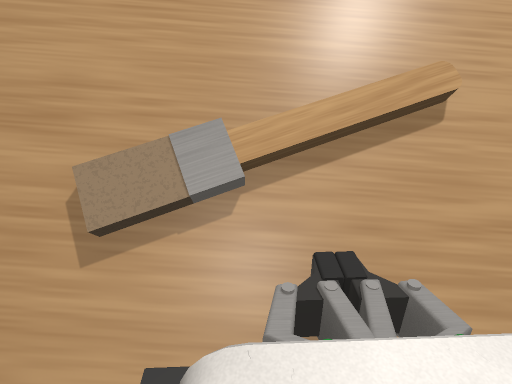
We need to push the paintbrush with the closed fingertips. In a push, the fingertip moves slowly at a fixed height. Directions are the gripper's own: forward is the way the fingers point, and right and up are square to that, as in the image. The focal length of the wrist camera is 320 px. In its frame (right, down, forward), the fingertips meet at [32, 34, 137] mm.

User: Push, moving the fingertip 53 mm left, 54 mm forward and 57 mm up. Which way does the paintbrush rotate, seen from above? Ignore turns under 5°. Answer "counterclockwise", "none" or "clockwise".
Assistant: clockwise

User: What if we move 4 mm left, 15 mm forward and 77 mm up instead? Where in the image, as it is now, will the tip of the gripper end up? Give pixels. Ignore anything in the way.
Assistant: [332, 77]
